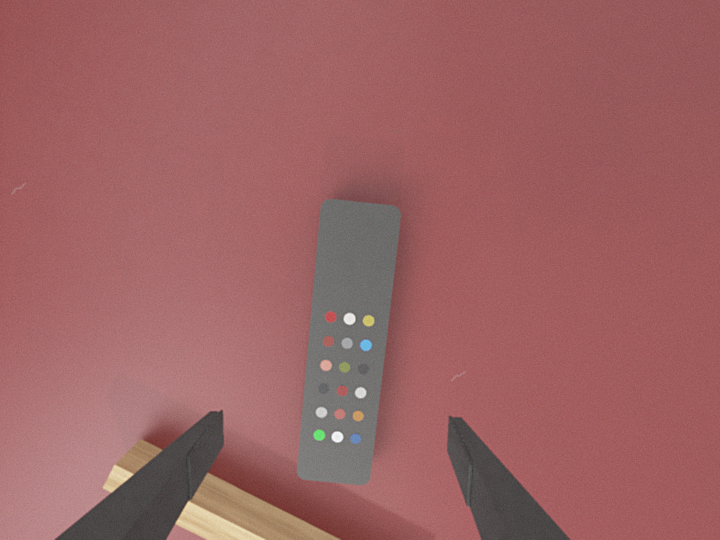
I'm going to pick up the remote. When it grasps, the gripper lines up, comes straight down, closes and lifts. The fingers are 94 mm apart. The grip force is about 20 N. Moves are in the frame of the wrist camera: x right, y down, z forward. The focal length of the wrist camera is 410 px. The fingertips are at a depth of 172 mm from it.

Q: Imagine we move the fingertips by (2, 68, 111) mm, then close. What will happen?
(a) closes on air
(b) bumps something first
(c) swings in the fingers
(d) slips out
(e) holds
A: e

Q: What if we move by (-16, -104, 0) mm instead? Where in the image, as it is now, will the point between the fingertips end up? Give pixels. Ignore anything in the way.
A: (297, 182)

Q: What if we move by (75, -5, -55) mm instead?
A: (588, 487)
